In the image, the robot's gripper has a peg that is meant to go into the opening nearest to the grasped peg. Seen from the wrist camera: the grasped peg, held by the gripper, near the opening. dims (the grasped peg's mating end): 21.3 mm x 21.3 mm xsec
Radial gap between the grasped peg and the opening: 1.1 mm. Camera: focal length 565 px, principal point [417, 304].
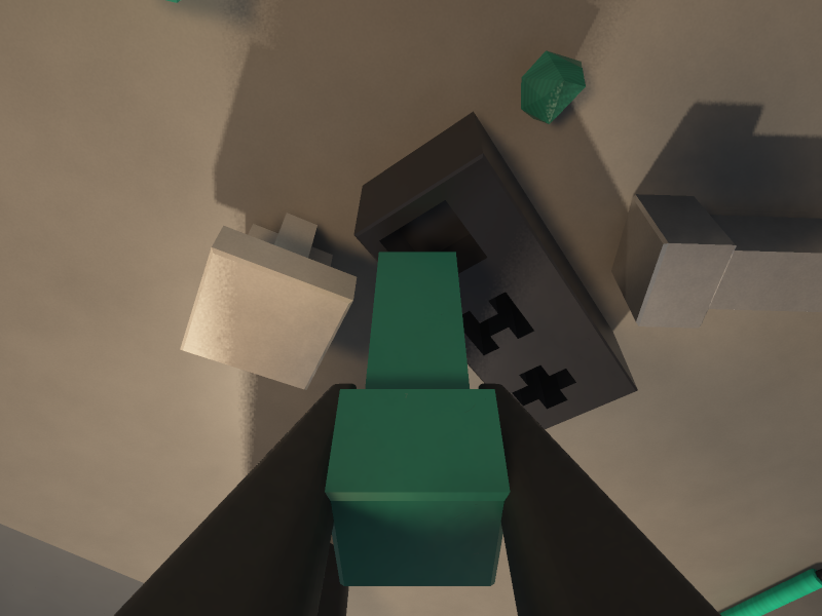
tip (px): [417, 283]
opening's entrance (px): [433, 249]
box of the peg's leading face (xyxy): [378, 251, 455, 312]
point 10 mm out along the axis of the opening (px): [434, 267]
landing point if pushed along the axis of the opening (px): [417, 260]
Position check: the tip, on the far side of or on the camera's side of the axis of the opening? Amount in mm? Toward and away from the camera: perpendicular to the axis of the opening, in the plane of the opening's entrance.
far side, 4 mm
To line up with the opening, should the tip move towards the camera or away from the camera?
towards
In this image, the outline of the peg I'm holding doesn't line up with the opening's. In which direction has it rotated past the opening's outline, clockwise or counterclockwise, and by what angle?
Clockwise, 35°.
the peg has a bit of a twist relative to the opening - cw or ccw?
cw
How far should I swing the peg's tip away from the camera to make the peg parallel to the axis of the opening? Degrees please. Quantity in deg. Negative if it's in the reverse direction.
0
